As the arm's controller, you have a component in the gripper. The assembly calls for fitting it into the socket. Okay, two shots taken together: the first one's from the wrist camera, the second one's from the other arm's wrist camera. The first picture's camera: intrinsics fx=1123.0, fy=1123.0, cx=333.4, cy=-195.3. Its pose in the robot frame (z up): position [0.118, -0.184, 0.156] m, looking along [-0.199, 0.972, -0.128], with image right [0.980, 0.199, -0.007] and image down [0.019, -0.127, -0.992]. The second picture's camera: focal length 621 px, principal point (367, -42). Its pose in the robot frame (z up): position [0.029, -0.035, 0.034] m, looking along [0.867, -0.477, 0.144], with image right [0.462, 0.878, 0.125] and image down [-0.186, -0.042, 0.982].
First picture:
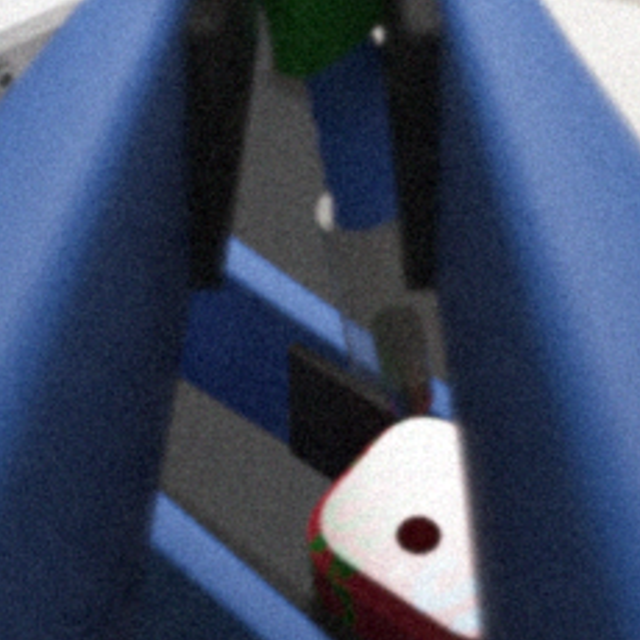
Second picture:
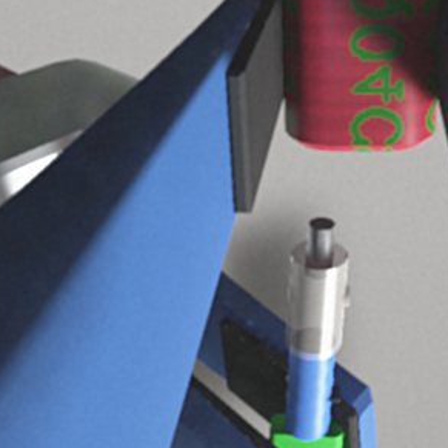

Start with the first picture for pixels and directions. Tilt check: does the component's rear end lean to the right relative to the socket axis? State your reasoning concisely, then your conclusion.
Leading end at (411, 399)
30 mm back along its center line: (349, 101)
If it were straight, that would be at (391, 94)
The difference has a component of 42.2 px to the left
At about 12.02 px/mm, that's 42.2 / 12.02 = 3.5 mm
Its rear end leans asin(3.5 / 30) = 7° that way, so its leading end points to the right
Answer: No
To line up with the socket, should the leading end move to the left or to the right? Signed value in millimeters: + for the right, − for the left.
-0.1
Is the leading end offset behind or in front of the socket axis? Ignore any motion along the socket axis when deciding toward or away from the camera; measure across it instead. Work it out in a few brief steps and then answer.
The first picture: leading end at (411, 399), socket at (418, 534)
The second picture: leading end at (322, 223), socket at (338, 121)
Let g be the gap along the axis, d the offset away from the first picture's camera, and s the offset to the right in the first picture
s ≈ 0.1 mm
In the first picture it looks 10.2 mm out along the axis: 0.69 g + 0.73 d = 10.2
In the second picture it looks -2.8 mm across the axis (right is positive): 0.76 d + 0.65 s = -2.8
Solving: g = 18.8 mm, d = -3.8 mm
Answer: In front
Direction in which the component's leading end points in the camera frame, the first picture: [0.19, 0.95, 0.24]
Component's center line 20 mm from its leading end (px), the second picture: (313, 338)
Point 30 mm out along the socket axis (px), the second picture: (339, 294)
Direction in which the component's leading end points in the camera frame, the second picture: [0.08, -0.99, -0.08]
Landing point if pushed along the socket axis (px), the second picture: (320, 114)
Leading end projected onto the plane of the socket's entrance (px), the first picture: (422, 570)
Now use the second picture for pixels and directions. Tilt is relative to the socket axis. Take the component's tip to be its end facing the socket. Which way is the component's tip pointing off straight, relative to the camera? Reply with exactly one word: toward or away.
away
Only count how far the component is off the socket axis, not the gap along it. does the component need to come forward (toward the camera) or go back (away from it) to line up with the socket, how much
forward, 2.6 mm
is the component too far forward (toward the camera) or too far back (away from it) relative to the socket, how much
too far back, 2.6 mm
